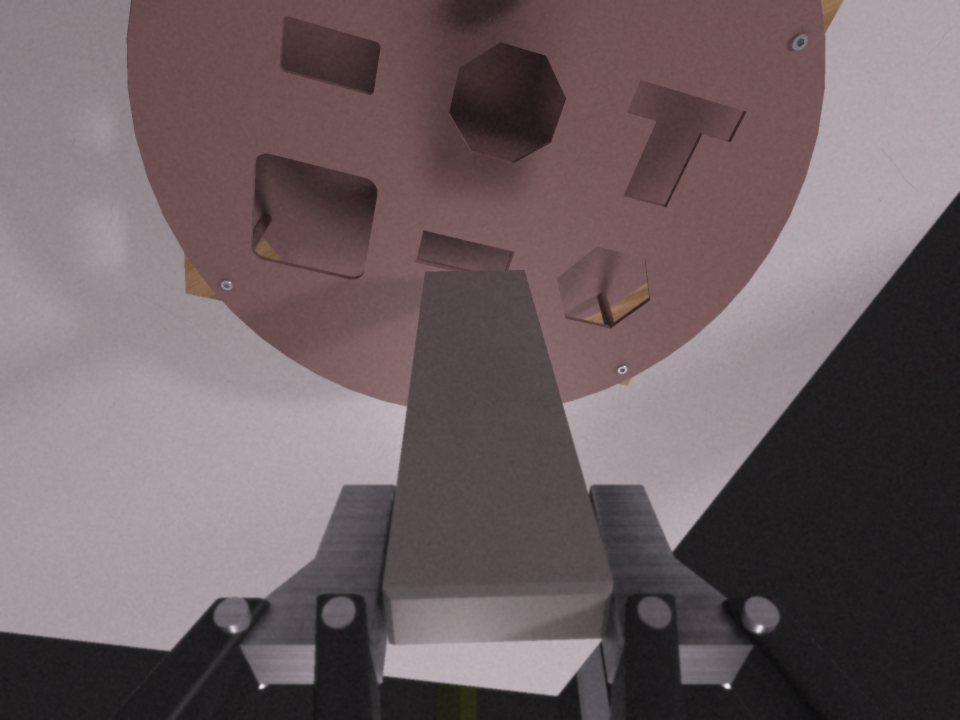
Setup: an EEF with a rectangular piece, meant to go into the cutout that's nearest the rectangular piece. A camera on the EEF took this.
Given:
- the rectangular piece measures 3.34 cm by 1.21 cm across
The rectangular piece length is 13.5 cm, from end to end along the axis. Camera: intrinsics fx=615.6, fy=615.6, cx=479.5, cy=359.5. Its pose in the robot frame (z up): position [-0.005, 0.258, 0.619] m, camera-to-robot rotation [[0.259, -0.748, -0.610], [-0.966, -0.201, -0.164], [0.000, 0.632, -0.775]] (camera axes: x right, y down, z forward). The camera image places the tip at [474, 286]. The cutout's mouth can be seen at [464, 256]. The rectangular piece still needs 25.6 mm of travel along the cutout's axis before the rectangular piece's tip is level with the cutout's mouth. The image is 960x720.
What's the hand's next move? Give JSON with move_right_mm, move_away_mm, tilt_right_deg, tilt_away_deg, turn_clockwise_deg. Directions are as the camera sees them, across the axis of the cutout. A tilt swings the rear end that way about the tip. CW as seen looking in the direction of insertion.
{"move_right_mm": -4.2, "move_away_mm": 3.2, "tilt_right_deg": -2, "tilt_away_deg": 11, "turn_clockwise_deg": 15}
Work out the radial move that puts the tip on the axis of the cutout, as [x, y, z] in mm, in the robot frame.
[-4.1, 3.3, 0.0]
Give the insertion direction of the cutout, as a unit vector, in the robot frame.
[0.00, 0.00, -1.00]
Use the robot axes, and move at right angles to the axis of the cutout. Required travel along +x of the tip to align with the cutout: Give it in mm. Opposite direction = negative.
-4.1
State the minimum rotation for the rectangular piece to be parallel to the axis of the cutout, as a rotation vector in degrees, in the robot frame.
[1, -11, 0]
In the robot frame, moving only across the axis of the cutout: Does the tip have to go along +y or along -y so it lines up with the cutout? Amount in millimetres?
+y, 3.3 mm
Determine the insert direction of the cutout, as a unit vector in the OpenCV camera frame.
[0.00, -0.63, 0.77]
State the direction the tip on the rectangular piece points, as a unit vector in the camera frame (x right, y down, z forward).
[-0.03, -0.47, 0.88]
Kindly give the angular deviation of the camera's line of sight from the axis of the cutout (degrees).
30°
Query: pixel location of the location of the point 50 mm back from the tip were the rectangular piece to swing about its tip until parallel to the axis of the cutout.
[473, 383]
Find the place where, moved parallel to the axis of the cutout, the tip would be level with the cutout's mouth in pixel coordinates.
[475, 249]
